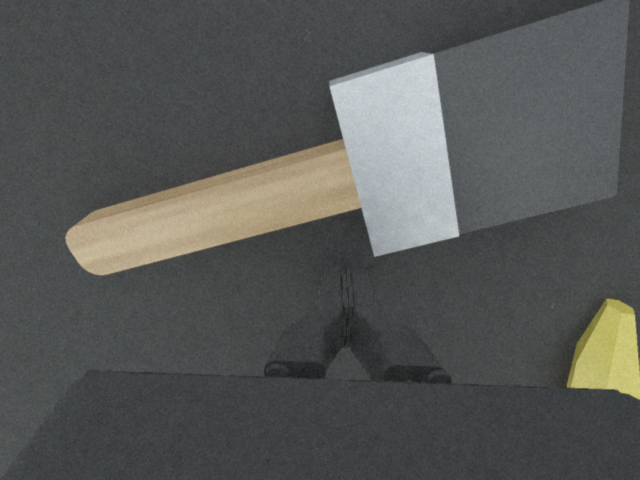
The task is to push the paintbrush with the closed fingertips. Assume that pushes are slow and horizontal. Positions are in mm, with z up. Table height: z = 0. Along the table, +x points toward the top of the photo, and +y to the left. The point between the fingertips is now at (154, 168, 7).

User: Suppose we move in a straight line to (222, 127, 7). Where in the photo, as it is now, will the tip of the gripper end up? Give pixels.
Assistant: (507, 67)

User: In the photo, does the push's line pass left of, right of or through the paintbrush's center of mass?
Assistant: Right of it

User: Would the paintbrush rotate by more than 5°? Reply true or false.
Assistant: true
